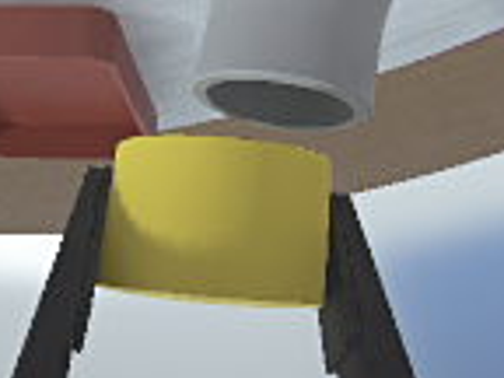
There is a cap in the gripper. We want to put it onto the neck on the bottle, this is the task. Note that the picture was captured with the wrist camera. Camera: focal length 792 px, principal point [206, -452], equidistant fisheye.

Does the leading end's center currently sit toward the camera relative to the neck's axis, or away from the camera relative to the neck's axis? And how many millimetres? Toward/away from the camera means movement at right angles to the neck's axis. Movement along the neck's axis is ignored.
Can't tell exactly from this view: somewhere between 9 mm toward and 1 mm away. A closer look or another angle would help.

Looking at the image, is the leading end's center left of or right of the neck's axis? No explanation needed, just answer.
left

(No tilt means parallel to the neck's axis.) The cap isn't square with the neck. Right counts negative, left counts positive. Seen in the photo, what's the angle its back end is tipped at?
-7°

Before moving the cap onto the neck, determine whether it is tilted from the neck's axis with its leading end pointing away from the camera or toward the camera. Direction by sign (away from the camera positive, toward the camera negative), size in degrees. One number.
-1

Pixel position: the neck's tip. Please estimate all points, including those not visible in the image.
[279, 106]

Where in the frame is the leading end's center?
[223, 159]

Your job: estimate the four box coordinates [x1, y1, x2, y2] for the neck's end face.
[192, 74, 366, 131]

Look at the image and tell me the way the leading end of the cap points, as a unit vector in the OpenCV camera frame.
[0.10, -0.55, 0.83]

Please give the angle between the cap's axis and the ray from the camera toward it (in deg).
78 deg

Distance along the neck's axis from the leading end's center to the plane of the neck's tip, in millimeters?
13 mm

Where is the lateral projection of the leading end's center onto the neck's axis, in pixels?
[265, 168]

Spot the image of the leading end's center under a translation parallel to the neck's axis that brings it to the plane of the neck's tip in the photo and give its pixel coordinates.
[238, 97]
